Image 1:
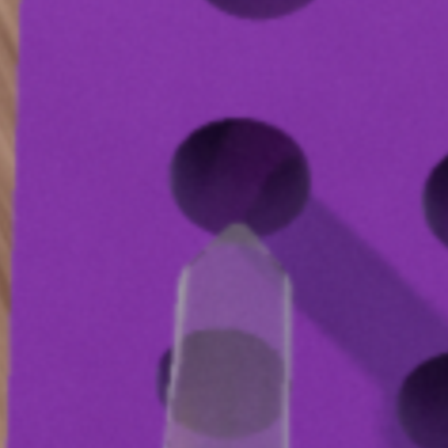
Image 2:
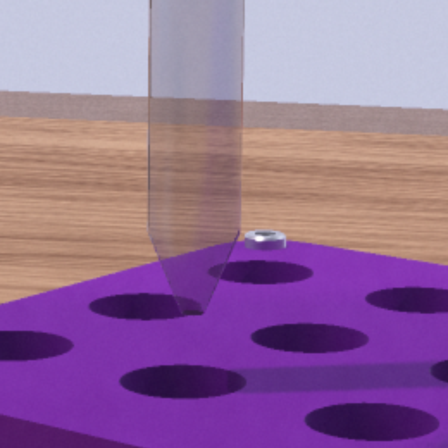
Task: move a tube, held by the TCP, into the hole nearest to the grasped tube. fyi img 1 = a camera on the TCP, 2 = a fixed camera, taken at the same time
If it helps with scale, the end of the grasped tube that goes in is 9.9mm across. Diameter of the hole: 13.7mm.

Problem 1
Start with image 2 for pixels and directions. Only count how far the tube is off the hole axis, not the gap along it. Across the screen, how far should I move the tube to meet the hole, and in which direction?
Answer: 1.0 mm to the left
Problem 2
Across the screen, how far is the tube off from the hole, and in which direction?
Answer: 1.0 mm to the right
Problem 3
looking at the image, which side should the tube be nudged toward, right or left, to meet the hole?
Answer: left
